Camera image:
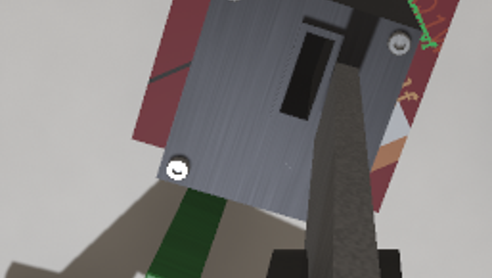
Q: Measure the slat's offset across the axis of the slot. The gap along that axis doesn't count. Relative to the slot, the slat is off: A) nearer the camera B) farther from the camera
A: B

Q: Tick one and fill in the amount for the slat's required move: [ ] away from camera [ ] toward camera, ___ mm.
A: Toward camera, 5 mm

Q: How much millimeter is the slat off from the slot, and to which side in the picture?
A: 9 mm to the right

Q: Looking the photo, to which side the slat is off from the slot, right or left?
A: Right

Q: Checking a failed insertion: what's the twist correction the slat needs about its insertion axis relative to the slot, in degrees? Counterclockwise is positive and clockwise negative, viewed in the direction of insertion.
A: -3.4°

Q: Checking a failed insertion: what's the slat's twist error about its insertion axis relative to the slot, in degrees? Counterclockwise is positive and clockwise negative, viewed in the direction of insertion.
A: 3.4°
